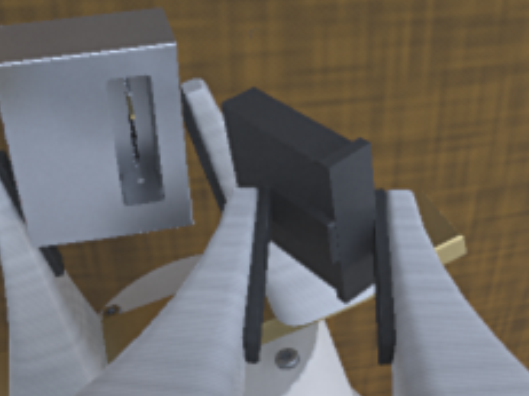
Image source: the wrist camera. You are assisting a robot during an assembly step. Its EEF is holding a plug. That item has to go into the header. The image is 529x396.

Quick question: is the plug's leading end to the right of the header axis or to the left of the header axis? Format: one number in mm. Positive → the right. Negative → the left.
16.5
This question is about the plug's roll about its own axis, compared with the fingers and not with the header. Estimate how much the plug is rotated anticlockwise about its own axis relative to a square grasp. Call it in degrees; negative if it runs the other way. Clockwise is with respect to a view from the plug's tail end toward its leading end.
8.6
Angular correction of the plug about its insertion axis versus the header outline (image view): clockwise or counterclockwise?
clockwise
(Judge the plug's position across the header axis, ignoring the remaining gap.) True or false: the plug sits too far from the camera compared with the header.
True
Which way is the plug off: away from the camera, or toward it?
away
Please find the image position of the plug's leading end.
[249, 157]
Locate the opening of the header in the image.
[136, 143]
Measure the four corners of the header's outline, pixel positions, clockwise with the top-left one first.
[105, 79], [151, 74], [165, 200], [123, 206]
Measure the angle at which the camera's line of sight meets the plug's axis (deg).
44.8
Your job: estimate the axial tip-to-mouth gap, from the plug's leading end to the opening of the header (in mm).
7.2
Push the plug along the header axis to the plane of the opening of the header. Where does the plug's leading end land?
[238, 134]
